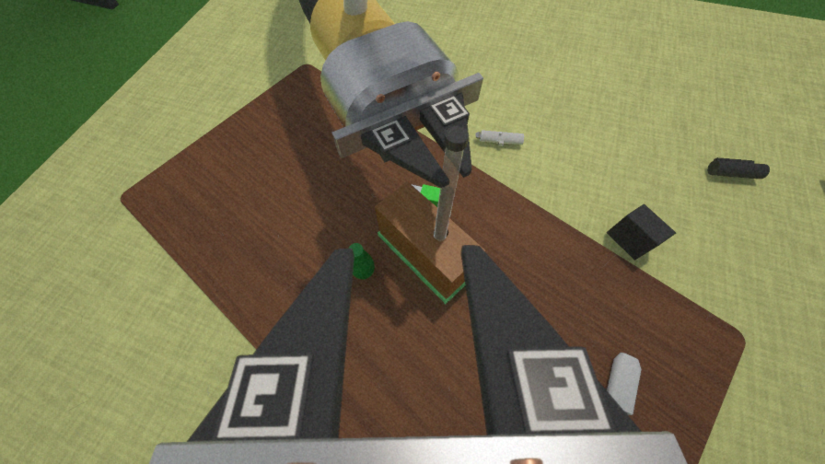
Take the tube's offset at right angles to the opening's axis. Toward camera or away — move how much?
4 mm away from the camera.
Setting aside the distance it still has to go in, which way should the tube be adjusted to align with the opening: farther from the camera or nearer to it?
Farther
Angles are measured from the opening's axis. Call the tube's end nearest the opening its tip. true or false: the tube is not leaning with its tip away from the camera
true
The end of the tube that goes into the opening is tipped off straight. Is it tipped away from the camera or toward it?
toward
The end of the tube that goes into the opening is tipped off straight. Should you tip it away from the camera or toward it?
away
